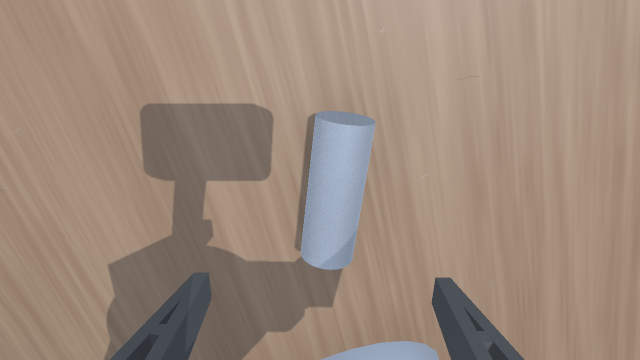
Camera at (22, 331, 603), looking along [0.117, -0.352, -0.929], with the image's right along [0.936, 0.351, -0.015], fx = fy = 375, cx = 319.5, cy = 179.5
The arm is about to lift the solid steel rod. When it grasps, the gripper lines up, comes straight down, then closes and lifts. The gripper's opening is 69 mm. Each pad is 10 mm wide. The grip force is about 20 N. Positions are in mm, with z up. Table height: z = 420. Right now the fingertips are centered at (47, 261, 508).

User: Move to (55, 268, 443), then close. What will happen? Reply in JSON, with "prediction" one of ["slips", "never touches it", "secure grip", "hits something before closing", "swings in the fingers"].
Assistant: {"prediction": "slips"}
